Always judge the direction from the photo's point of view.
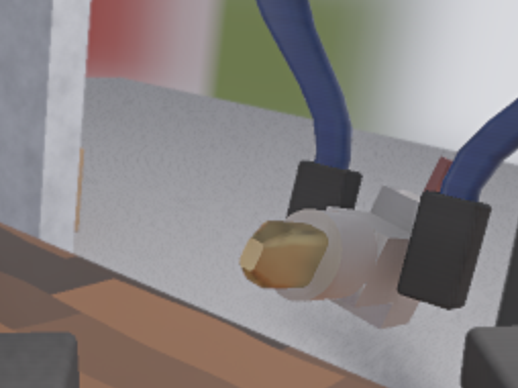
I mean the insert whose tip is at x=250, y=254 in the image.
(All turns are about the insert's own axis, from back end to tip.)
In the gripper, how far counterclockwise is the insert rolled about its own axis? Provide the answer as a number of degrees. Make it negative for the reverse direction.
-11
